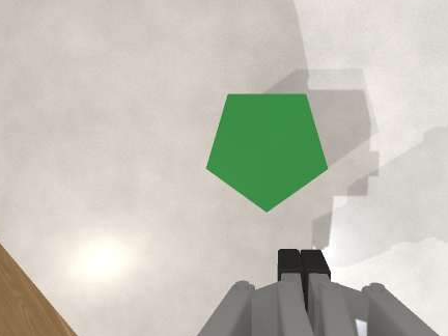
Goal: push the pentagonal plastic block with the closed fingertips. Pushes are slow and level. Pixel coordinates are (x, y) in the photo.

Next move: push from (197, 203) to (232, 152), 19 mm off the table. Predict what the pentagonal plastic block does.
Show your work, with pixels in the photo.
In the photo, it goes mostly up.
The center of mass is at (268, 149).
The push's line passes left of the center of mass.
Pushing up, left of the center of mass, turns it clockwise.
Answer: It slides, and turns clockwise by about 35° (seen from above).
